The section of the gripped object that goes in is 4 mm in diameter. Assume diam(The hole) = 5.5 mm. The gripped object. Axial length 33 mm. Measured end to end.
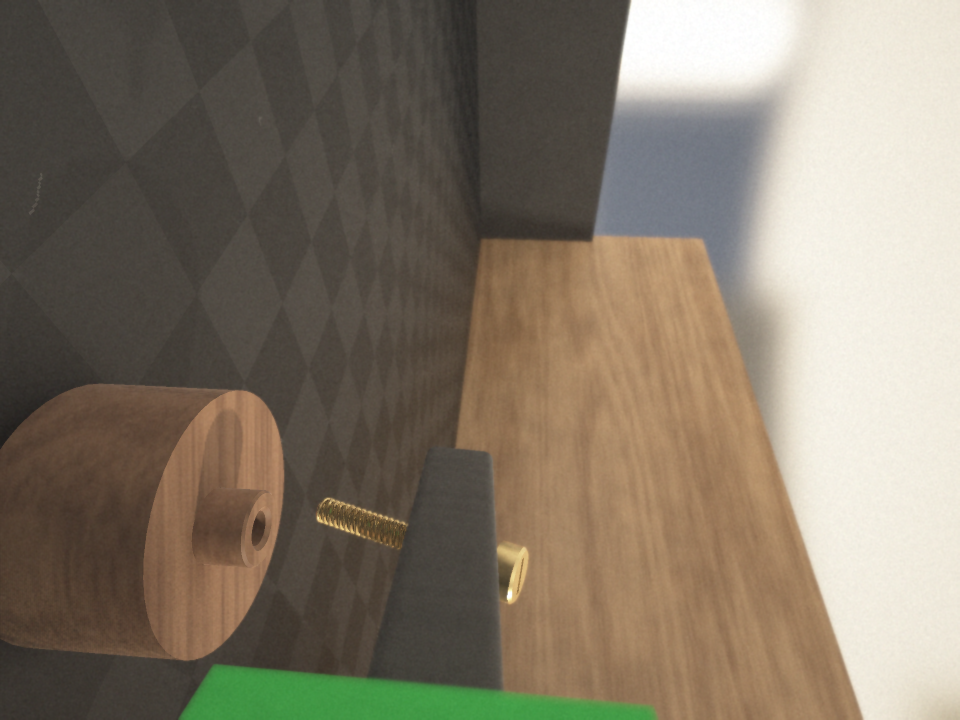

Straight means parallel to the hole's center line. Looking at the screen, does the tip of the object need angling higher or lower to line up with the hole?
Lower
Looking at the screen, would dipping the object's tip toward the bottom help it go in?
Yes
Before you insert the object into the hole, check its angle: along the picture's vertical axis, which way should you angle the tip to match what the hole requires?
Down
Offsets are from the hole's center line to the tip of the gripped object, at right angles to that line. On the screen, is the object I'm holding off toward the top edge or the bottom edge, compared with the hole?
top
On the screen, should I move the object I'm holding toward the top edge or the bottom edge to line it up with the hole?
bottom
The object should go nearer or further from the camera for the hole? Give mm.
Further, 2.6 mm.
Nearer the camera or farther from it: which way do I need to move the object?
Farther from it.
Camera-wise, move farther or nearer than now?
Farther
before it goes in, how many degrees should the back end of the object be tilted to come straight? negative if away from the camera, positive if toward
-14.3°
